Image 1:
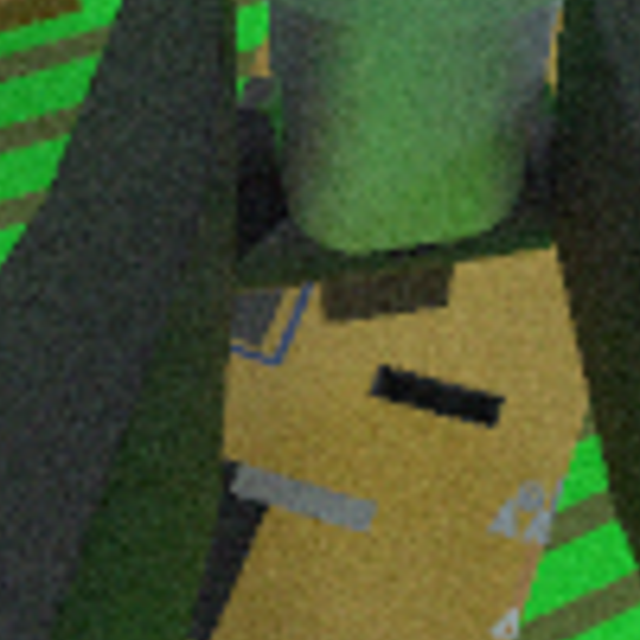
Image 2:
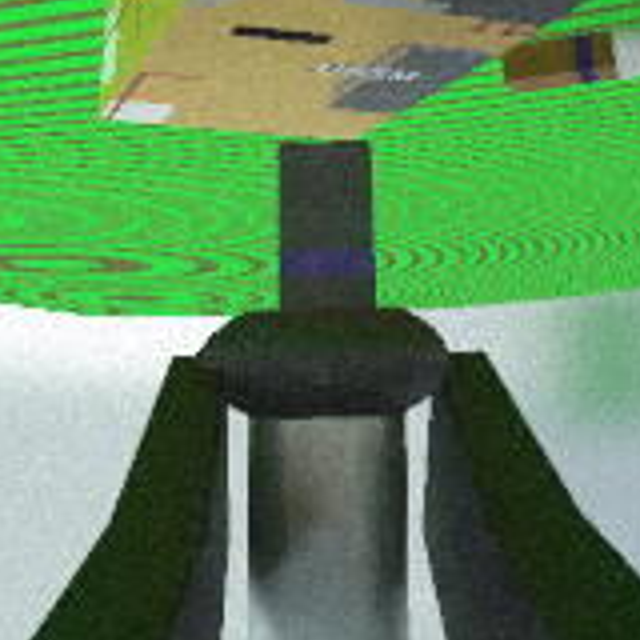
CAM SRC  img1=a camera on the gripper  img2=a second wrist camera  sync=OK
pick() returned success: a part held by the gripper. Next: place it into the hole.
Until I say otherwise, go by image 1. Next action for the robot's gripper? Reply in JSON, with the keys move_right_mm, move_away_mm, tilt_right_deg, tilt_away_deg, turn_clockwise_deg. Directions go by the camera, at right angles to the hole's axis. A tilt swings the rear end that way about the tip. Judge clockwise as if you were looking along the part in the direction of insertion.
{"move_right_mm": 5.0, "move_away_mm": -3.9, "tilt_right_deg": 0, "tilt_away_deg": 0, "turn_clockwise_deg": 27}
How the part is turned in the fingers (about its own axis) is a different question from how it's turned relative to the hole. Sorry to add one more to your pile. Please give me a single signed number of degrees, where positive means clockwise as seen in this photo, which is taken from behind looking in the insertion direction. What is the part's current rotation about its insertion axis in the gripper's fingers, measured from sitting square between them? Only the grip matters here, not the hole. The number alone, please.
-8
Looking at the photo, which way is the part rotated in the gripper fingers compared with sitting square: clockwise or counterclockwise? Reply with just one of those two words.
counterclockwise
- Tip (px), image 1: (384, 305)
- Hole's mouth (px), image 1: (436, 396)
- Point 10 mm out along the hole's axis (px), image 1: (443, 357)
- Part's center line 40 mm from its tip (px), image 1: (402, 60)
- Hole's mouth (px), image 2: (282, 35)
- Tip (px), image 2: (325, 143)
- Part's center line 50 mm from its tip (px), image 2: (330, 618)
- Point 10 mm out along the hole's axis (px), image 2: (282, 128)
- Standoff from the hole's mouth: 10.6 mm
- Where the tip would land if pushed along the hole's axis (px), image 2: (323, 48)
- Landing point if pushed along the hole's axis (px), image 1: (380, 349)
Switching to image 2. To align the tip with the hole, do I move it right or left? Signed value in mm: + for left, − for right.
4.3
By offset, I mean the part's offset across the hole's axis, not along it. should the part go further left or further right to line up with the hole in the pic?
further left
